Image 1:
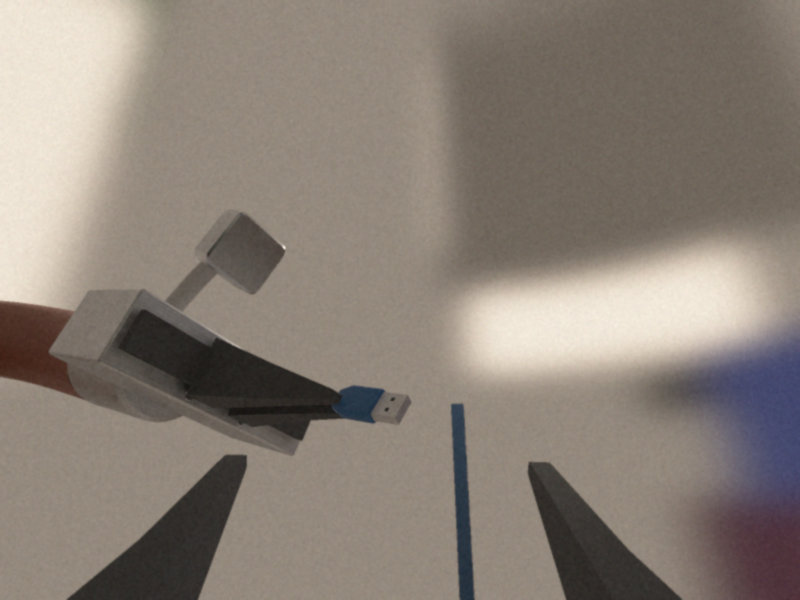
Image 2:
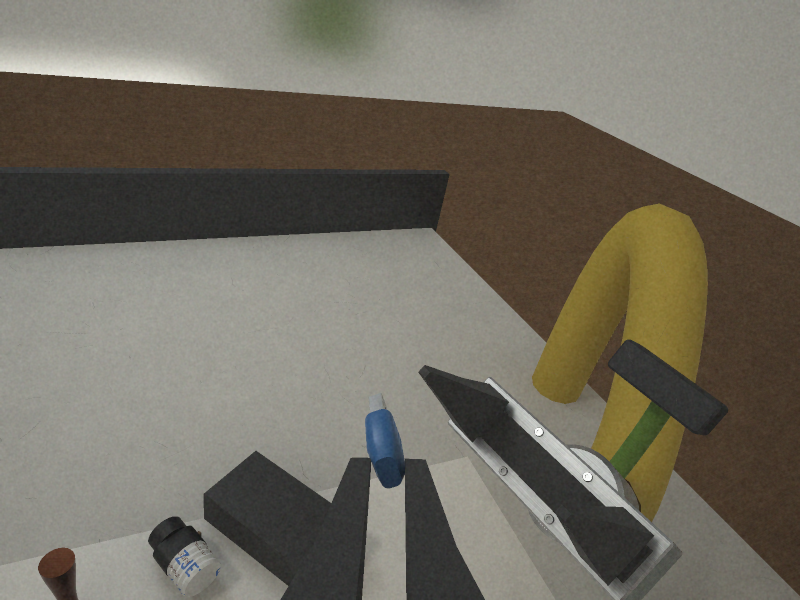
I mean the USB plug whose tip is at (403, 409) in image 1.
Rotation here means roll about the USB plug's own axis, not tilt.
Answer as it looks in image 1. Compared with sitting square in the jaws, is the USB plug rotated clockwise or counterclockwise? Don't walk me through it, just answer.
Clockwise
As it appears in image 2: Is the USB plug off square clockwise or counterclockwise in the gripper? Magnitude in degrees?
19° counterclockwise
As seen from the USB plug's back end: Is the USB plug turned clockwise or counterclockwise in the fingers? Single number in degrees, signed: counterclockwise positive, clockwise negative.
19
